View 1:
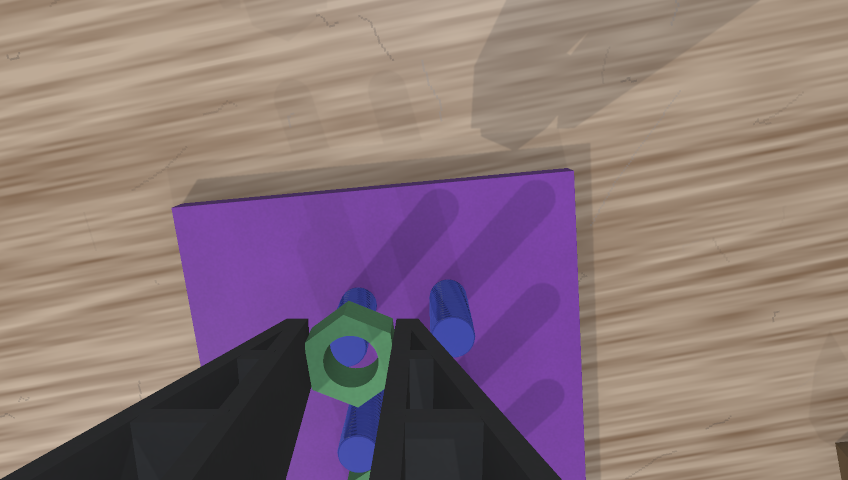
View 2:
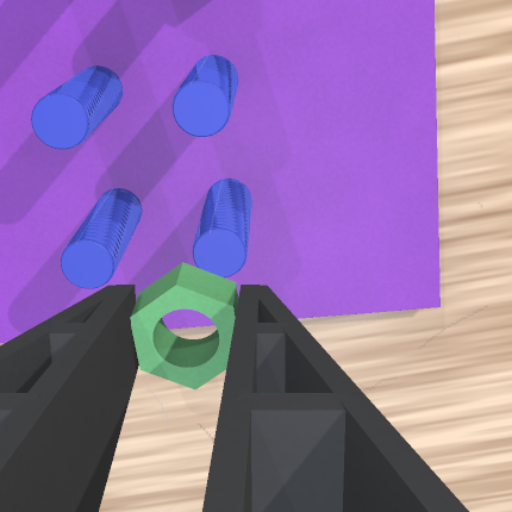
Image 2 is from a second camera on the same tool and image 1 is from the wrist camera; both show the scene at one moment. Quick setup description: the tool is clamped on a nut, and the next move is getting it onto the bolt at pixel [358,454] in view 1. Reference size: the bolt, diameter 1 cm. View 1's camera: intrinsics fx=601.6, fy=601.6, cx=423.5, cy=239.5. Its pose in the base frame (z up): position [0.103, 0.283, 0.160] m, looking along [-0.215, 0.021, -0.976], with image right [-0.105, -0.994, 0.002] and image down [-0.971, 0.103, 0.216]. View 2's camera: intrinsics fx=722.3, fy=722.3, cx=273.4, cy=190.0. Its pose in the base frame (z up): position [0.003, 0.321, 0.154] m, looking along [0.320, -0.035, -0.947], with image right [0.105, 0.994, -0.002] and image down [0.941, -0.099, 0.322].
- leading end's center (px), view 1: [355, 344]
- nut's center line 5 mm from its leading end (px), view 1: [353, 354]
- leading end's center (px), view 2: [192, 312]
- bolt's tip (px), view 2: [201, 109]
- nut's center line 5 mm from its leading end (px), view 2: [188, 327]
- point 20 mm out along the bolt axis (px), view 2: [187, 140]
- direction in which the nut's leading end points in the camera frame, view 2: [0.00, -0.32, 0.95]
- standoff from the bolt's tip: 11.4 mm
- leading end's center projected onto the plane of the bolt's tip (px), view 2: [199, 281]
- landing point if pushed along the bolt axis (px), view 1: [361, 324]

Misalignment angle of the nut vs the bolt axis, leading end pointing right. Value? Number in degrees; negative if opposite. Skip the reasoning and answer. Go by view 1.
0

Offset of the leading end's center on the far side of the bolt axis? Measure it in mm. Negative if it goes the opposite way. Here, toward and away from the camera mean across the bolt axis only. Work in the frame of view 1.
-31.1

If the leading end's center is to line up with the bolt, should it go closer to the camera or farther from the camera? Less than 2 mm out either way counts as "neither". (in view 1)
farther
